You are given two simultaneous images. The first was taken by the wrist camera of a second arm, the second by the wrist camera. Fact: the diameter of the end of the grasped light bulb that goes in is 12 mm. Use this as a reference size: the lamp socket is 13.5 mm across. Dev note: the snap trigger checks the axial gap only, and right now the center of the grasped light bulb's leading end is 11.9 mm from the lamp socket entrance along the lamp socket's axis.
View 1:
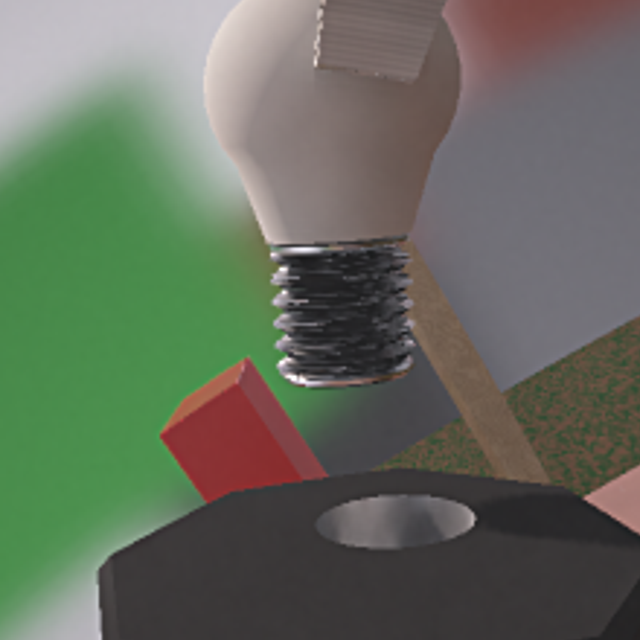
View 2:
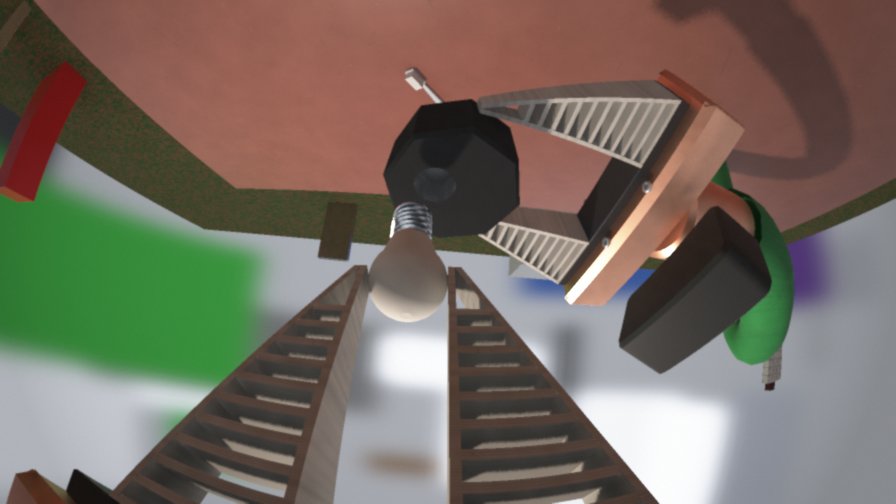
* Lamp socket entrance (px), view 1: (395, 519)
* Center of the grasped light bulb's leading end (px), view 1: (347, 371)
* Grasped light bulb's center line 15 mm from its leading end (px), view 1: (337, 199)
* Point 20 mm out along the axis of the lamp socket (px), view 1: (387, 282)
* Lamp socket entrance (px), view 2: (434, 185)
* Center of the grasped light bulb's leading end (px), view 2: (412, 215)
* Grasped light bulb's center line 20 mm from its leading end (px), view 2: (409, 266)
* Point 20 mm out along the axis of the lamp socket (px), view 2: (429, 226)
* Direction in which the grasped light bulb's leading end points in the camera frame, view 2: [-0.02, -0.75, 0.66]
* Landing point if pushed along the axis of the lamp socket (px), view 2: (417, 192)
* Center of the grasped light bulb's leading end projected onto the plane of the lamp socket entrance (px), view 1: (353, 501)

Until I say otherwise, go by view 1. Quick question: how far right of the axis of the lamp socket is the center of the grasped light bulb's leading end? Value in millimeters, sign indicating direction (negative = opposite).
-4

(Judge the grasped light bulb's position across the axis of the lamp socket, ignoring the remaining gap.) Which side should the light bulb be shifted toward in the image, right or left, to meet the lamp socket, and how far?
Right, 4 mm

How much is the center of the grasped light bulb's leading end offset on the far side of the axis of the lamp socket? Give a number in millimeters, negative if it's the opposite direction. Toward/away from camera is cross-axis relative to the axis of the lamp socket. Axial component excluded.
6

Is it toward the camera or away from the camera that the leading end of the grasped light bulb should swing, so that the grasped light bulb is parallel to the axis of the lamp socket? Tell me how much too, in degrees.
3.7° toward

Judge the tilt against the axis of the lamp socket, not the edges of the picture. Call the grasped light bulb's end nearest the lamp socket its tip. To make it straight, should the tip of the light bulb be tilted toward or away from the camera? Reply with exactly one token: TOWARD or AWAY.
TOWARD
